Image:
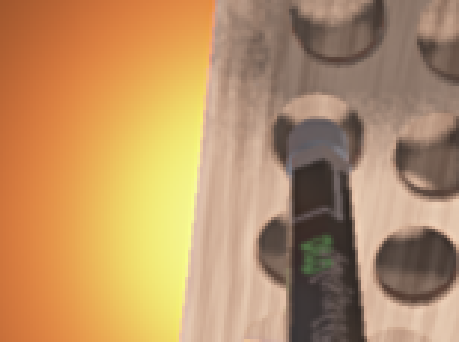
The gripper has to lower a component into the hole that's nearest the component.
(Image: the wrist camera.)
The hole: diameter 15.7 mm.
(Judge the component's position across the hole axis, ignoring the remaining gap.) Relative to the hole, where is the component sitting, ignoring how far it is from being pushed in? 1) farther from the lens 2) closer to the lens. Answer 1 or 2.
2
